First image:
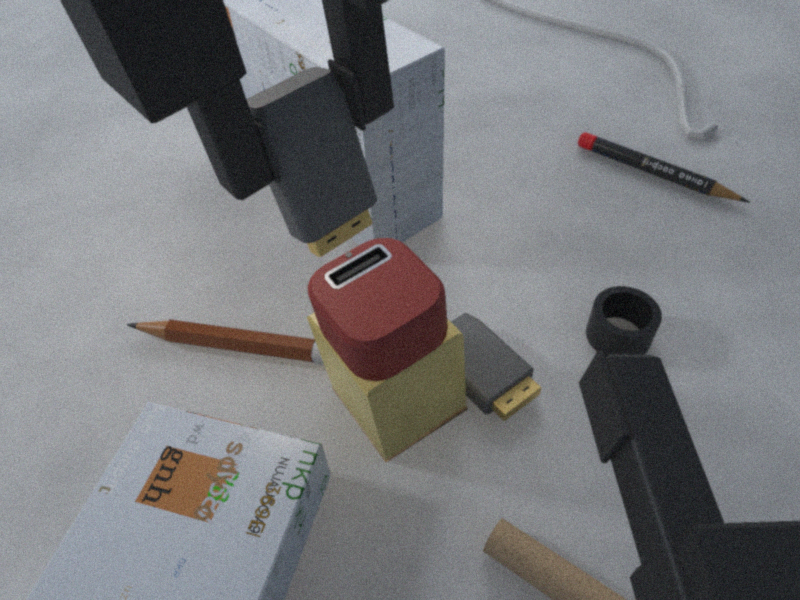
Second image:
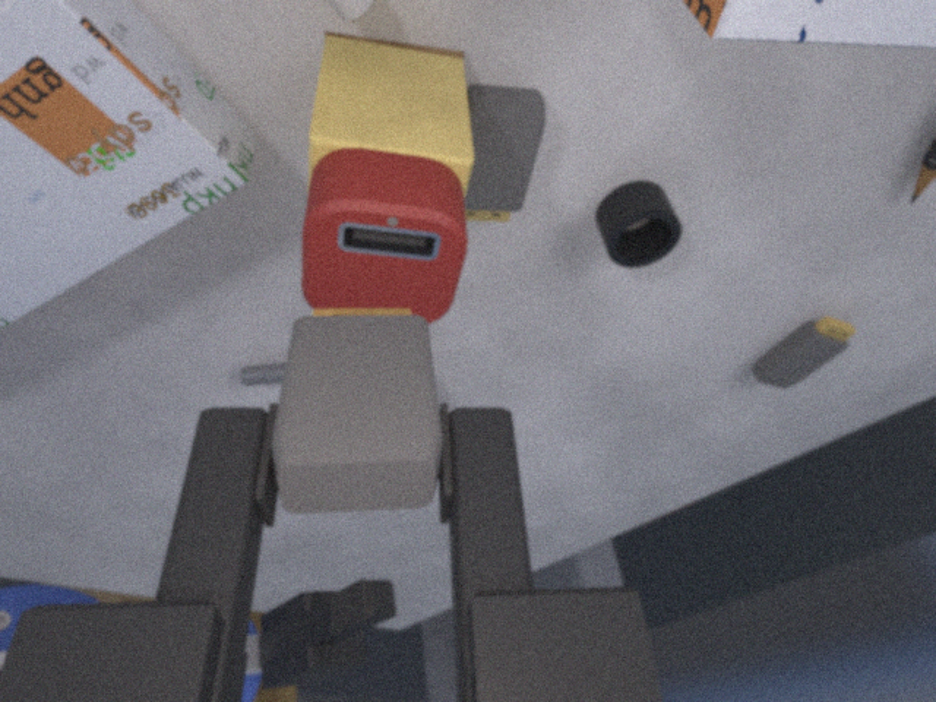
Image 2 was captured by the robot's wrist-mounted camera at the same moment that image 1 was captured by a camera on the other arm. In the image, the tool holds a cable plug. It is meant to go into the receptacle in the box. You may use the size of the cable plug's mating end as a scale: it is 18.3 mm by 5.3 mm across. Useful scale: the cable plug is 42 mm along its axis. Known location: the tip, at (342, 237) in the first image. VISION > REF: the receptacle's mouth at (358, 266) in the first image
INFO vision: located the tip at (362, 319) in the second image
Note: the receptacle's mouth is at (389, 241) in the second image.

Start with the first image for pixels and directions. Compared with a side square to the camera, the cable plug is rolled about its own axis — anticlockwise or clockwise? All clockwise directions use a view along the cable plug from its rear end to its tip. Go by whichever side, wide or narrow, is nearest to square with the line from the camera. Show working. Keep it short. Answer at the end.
Across its tip, its midline runs from (314, 255) to (368, 221)
Square to the camera, that would run from (310, 249) to (374, 226)
So it's rolled about 24° anticlockwise
Final answer: anticlockwise
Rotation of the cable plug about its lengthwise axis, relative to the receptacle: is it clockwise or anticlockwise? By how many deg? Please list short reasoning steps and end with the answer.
Across its tip, its midline runs from (314, 255) to (368, 221)
Matched to the receptacle, that would run from (312, 254) to (370, 222)
So it's rolled about 7° anticlockwise
Final answer: 7° anticlockwise
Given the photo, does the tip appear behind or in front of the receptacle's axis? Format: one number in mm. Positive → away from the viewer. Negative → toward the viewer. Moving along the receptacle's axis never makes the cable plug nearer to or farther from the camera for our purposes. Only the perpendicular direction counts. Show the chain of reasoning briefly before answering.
The first image: tip at (342, 237), receptacle at (358, 266)
The second image: tip at (362, 319), receptacle at (389, 241)
Let g be the gap along the axis, d the offset away from the first image's camera, and s the offset to the right in the first image
s ≈ -2.6 mm
In the first image it looks 8.4 mm out along the axis: 0.67 g + 0.74 d + 0.01 s = 8.4
In the second image it looks 14.8 mm out along the axis: 0.66 g - 0.67 d + 0.34 s = 14.8
Solving: g = 18.4 mm, d = -5.3 mm
Final answer: -5.3
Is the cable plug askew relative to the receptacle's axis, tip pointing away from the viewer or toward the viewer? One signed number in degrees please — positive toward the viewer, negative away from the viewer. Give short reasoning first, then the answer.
Tip at (342, 237)
30 mm back along its center line: (304, 135)
If it were straight, that would be at (319, 148)
The difference has a component of 19.6 px away from the viewer
At about 2.6 px/mm, that's 19.6 / 2.6 = 7.5 mm
Its rear end leans asin(7.5 / 30) = 14° that way, so its tip points toward the viewer
Final answer: 14
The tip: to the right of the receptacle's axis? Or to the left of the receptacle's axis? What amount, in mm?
2.6 mm left
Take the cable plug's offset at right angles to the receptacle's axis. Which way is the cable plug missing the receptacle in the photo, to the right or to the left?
It's missing it to the left.
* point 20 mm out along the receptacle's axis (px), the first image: (347, 218)
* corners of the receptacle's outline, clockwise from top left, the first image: (327, 275), (379, 246), (389, 256), (336, 286)
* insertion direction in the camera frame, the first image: [0.10, 0.61, 0.78]
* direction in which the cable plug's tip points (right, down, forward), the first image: [0.24, 0.76, 0.61]
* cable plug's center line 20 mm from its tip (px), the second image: (360, 385)
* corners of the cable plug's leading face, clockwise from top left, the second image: (312, 308), (411, 307), (410, 331), (314, 332)
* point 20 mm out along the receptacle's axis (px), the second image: (387, 314)
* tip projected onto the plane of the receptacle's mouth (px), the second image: (366, 254)
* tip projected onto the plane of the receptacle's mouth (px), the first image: (353, 281)
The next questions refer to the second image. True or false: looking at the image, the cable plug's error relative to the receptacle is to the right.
False
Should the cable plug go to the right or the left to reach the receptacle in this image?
The right
